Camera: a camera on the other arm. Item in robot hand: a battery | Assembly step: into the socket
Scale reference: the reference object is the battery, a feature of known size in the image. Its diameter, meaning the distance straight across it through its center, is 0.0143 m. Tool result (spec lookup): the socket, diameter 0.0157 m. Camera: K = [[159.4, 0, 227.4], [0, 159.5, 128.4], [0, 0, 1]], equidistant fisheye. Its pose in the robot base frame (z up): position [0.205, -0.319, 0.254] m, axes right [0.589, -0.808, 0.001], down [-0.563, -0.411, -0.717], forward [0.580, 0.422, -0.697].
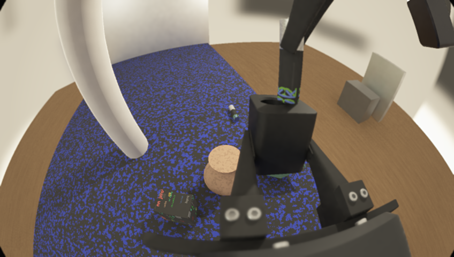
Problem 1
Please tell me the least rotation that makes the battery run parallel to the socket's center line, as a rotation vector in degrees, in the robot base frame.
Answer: [-1, 7, -1]
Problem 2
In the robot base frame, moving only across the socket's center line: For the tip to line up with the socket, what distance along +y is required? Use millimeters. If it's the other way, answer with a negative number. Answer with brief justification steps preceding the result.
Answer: Move right ≈ -9.8 mm, along [0.30, -0.95, 0.11]
Move to the far side ≈ -4.0 mm, along [0.92, 0.26, -0.30]
y: -9.8 × -0.95 + -4.0 × 0.26 = 8.3 mm
Answer: 8.3
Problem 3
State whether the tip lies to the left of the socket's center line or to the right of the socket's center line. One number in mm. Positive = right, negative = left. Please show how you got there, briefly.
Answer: Tip at (287, 99), socket at (272, 100)
Gap along the axis ≈ 0.9 mm
Pushed straight in, it lands at (287, 101)
Its miss has a component of 15.1 px right
Scale that way ≈ 1.55 px/mm
Offset = 15.1 / 1.55 = 9.7 mm
Answer: 9.7
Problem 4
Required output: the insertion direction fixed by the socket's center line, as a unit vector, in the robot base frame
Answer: [-0.26, -0.19, -0.95]
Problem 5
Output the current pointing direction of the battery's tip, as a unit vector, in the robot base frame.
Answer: [-0.14, -0.17, -0.98]
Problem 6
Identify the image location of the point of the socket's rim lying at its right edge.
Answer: (284, 102)
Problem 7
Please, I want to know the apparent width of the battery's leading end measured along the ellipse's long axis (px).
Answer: 22
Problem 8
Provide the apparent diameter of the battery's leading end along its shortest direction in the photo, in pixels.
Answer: 8
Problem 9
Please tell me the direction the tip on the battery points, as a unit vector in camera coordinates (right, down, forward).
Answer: [0.05, 0.85, 0.53]
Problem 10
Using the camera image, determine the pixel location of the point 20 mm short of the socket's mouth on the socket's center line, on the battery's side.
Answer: (274, 69)
